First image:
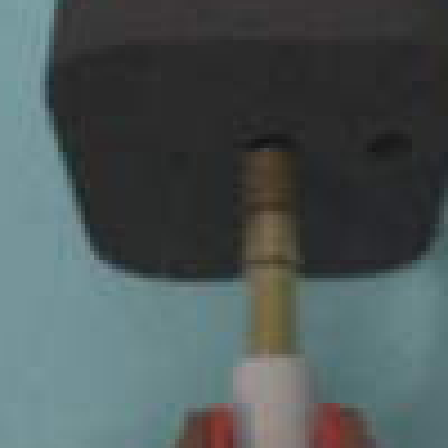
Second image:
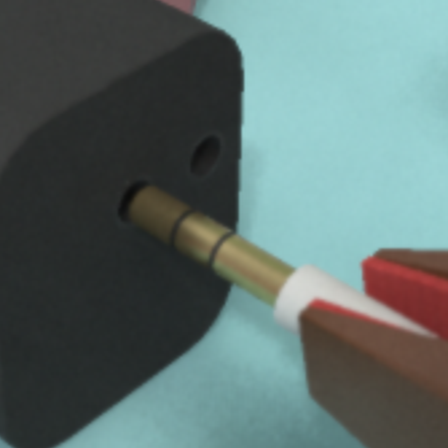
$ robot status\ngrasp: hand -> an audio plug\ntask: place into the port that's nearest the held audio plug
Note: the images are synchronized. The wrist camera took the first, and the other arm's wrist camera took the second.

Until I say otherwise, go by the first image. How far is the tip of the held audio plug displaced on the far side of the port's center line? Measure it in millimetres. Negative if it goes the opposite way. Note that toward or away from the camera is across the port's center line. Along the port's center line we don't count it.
-0.8
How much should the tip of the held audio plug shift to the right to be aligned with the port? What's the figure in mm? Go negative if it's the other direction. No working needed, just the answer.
+0.4
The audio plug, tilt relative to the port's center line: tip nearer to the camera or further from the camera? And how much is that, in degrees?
0 degrees
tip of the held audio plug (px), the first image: (269, 155)
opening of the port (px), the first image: (272, 149)
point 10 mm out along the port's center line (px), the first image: (273, 215)
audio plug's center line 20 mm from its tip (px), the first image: (271, 294)
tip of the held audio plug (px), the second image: (140, 202)
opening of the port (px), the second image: (134, 201)
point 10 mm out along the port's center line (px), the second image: (183, 230)
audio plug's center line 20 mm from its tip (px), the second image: (241, 262)
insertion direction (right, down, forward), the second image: [-0.71, -0.43, 0.56]
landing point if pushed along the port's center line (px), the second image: (132, 198)
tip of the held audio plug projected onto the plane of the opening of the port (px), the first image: (269, 145)
